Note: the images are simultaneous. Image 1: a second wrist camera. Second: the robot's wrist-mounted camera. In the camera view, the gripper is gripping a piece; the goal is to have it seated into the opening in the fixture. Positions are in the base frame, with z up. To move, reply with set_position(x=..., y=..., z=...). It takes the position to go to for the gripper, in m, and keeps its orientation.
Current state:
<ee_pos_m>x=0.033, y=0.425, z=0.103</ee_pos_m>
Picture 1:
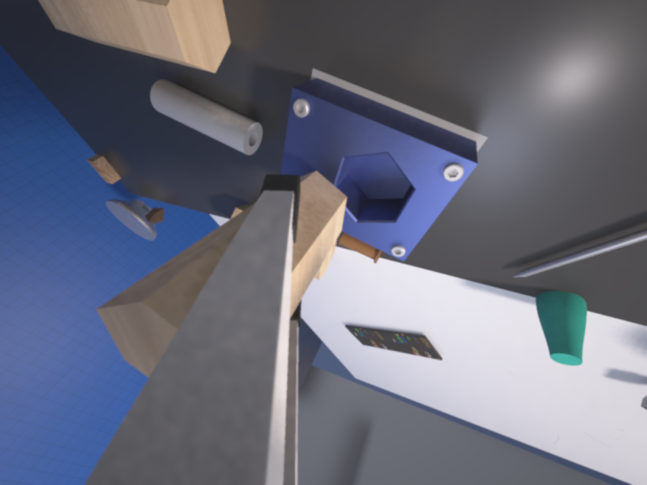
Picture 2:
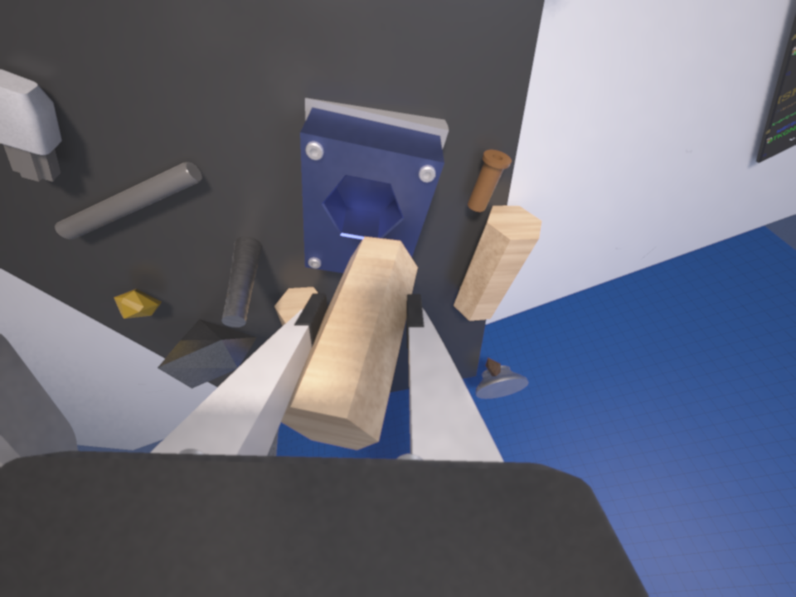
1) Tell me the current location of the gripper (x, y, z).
x=0.033, y=0.425, z=0.103
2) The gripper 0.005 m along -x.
set_position(x=0.028, y=0.425, z=0.103)
